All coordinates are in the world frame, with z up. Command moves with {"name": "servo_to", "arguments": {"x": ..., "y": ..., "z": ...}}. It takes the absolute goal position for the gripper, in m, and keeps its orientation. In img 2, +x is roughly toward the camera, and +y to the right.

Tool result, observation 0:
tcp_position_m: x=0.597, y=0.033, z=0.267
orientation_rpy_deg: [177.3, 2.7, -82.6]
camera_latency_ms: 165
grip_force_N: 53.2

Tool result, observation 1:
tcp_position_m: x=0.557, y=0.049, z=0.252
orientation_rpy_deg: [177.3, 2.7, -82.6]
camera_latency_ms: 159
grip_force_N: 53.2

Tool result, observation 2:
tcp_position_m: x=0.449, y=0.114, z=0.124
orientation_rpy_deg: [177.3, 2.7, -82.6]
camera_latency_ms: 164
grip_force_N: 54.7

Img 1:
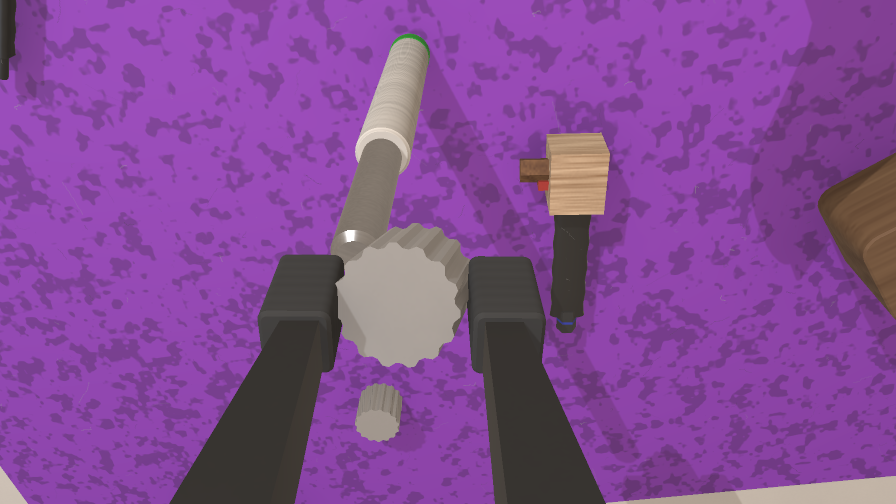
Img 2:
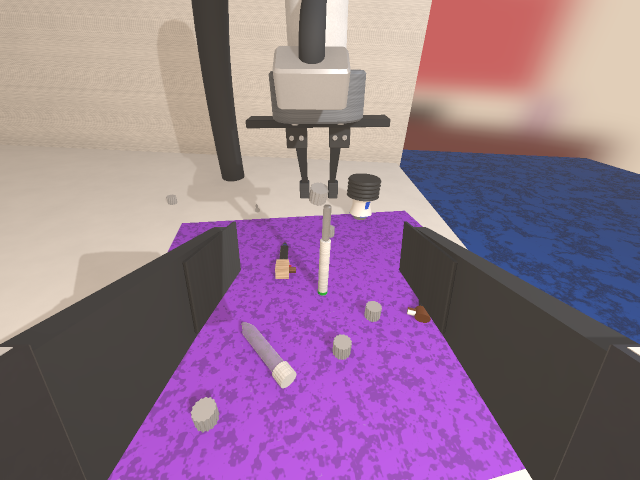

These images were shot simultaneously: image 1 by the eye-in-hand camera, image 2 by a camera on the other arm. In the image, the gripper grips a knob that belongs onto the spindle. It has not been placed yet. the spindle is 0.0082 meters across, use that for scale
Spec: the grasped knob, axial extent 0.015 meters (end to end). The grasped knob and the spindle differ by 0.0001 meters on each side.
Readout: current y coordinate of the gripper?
0.114
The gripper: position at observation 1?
x=0.557, y=0.049, z=0.252
